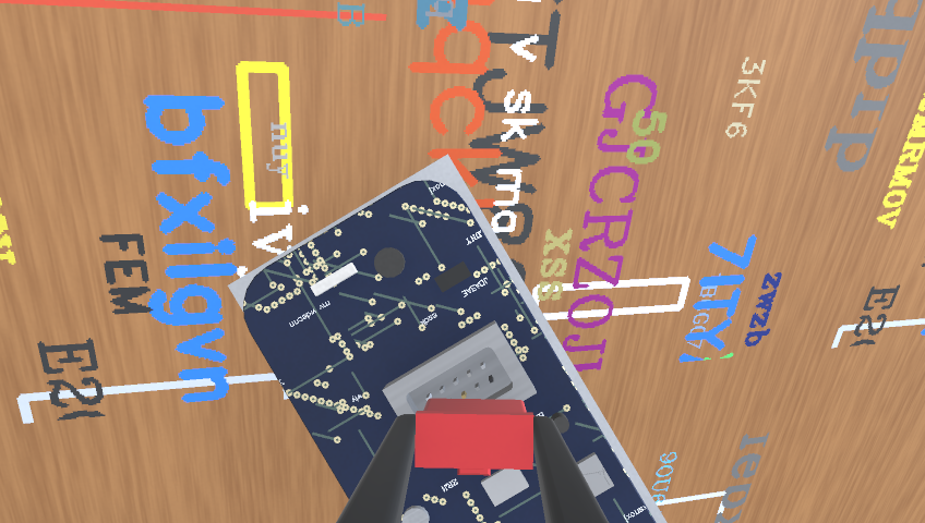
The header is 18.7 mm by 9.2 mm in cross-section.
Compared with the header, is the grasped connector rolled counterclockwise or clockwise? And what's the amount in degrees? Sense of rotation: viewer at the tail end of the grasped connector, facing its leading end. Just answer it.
31 deg clockwise
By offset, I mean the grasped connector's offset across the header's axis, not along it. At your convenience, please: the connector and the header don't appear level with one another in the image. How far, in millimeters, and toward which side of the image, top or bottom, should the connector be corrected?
Toward the top, 5.5 mm
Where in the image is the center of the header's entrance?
(459, 391)
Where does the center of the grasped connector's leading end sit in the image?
(475, 421)
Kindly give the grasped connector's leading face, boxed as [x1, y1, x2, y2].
[426, 397, 524, 445]
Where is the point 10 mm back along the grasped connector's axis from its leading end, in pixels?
(474, 435)
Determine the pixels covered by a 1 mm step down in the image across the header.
5.4
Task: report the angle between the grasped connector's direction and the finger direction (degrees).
11
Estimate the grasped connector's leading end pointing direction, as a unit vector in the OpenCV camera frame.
[0.02, -0.01, 1.00]
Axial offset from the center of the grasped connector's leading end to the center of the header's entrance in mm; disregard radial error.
Hard to tell from nearly end-on: probably 0 to 5 mm. A side view would help.
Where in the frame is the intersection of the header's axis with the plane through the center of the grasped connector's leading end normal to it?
(459, 391)
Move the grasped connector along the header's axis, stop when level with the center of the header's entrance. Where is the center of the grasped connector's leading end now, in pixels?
(475, 421)
